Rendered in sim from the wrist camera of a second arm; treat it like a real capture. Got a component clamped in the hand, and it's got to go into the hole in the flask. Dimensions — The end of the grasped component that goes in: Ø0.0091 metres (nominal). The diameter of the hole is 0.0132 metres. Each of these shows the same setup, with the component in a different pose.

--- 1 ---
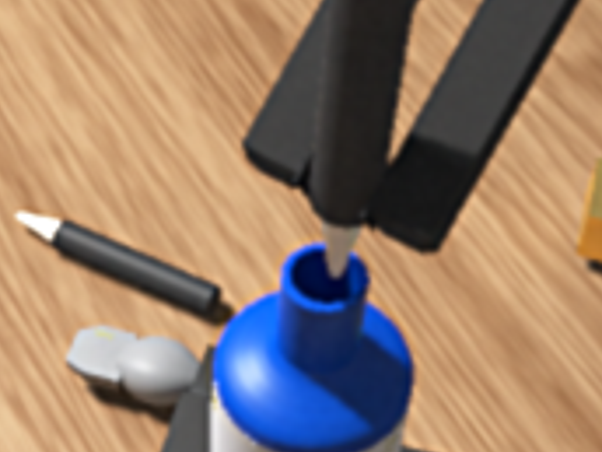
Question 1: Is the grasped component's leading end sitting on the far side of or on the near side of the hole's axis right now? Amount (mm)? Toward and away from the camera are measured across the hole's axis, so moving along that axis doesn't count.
0.4 mm to the near side
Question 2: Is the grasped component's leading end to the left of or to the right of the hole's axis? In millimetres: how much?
1.7 mm right
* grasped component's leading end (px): (335, 273)
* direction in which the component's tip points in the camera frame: [-0.01, 0.60, 0.80]

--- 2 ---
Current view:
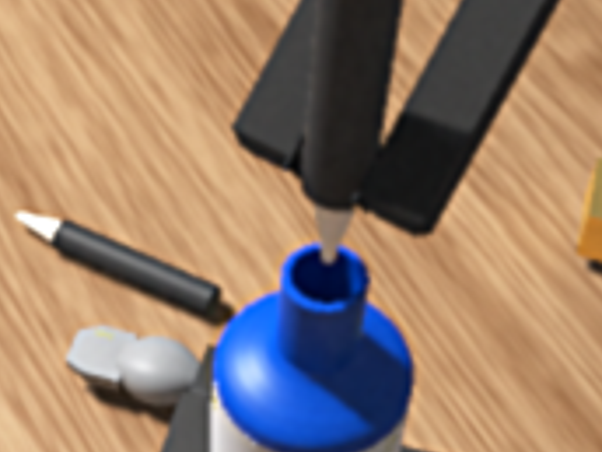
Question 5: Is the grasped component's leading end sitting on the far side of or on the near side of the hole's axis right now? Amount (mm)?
0.0 mm
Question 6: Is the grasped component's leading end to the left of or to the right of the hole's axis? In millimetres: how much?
0.0 mm
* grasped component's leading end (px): (328, 258)
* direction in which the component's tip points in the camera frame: [-0.01, 0.60, 0.80]

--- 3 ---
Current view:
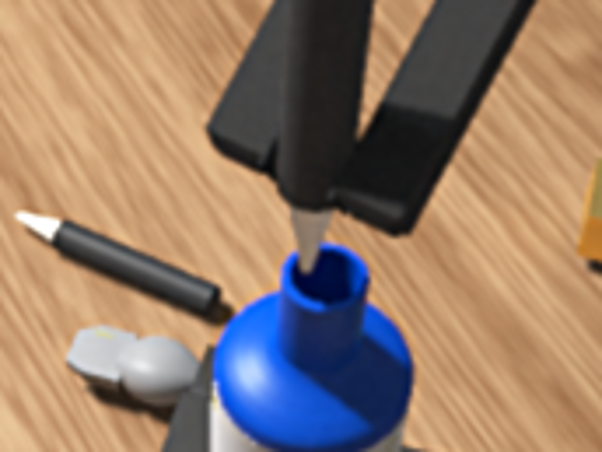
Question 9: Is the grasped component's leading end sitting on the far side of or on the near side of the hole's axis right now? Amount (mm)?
6.2 mm to the near side
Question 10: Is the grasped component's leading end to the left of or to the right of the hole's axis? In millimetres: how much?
3.7 mm left
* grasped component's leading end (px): (305, 267)
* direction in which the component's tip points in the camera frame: [-0.01, 0.66, 0.75]

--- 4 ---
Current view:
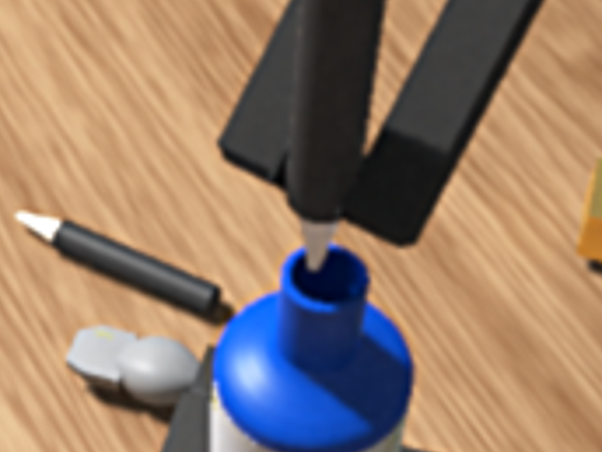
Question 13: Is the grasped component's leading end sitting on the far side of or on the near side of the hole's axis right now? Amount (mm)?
1.0 mm to the far side
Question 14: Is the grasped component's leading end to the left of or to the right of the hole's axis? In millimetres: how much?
2.3 mm left
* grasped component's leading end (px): (314, 266)
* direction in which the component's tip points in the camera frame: [0.00, 0.58, 0.81]

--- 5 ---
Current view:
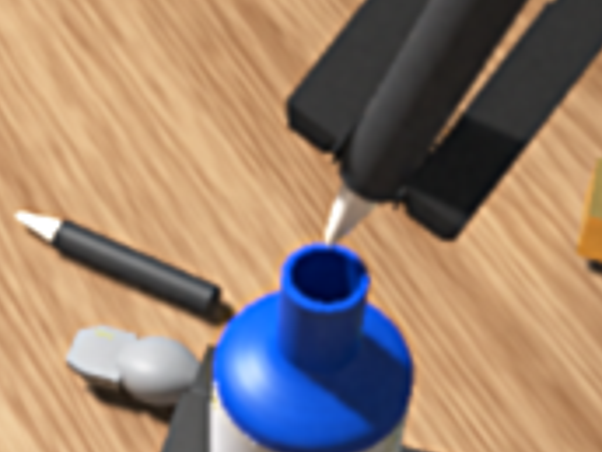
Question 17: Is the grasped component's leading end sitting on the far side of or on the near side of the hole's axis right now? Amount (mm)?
5.3 mm to the far side
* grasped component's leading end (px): (329, 242)
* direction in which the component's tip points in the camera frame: [-0.29, 0.55, 0.78]

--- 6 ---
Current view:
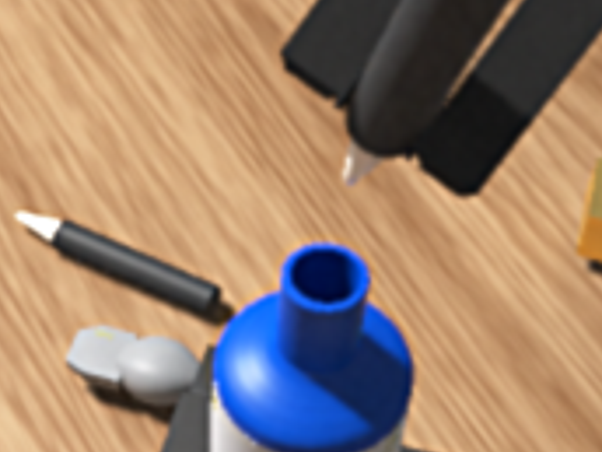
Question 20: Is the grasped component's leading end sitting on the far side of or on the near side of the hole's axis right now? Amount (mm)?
0.5 mm to the near side
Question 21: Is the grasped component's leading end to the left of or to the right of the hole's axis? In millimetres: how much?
1.9 mm right
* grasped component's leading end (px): (349, 180)
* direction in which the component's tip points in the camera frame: [-0.17, 0.36, 0.92]

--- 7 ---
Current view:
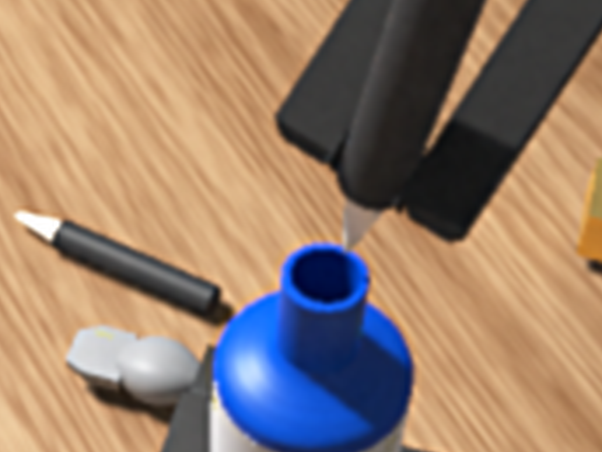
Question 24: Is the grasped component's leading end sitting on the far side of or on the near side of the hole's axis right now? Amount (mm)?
2.2 mm to the far side
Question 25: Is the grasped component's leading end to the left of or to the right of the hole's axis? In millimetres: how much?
3.2 mm right
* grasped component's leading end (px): (347, 248)
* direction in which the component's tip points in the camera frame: [-0.13, 0.53, 0.84]

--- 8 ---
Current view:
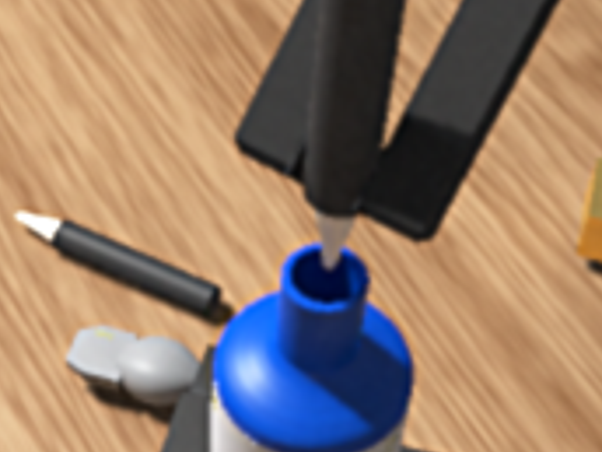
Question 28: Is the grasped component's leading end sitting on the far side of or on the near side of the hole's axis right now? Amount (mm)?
1.0 mm to the far side
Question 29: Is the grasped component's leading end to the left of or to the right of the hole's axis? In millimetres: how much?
0.4 mm right
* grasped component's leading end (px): (329, 263)
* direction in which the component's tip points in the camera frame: [-0.01, 0.60, 0.80]
